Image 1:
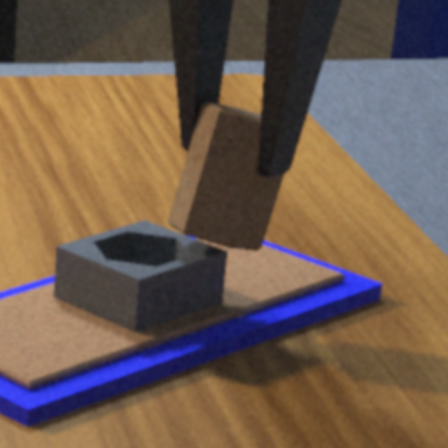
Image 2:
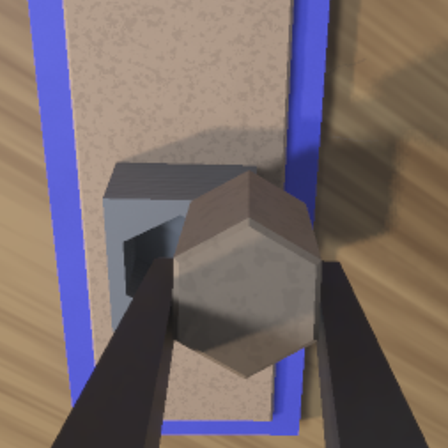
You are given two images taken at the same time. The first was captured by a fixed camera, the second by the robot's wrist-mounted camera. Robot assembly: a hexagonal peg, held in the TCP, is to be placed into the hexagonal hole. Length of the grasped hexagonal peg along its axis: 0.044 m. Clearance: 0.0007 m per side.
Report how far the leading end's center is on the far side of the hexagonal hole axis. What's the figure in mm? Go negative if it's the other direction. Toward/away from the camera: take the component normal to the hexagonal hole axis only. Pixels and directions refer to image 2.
-17
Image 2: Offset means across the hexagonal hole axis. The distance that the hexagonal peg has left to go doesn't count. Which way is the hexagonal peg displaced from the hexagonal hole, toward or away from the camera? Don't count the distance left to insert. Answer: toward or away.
toward
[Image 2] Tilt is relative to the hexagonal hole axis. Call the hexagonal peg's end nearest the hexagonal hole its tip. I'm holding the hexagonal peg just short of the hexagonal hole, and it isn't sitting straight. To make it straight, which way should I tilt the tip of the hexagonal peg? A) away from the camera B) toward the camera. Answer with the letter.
B
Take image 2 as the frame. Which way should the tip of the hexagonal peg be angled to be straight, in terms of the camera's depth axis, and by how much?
Toward the camera, 16.9°
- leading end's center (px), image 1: [213, 238]
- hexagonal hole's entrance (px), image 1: [141, 248]
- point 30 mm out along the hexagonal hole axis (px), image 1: [148, 166]
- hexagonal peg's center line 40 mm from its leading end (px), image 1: [247, 125]
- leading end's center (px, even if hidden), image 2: [247, 233]
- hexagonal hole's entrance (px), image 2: [181, 269]
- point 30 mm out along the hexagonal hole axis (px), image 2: [168, 350]
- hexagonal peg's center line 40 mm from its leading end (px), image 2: [247, 294]
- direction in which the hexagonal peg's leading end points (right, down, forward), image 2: [-0.05, -0.14, 0.99]
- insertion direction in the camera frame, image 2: [-0.03, -0.42, 0.91]
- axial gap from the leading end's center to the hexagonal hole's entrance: 5 mm
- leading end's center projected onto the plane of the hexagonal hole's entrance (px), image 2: [247, 221]
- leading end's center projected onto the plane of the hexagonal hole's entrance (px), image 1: [211, 253]
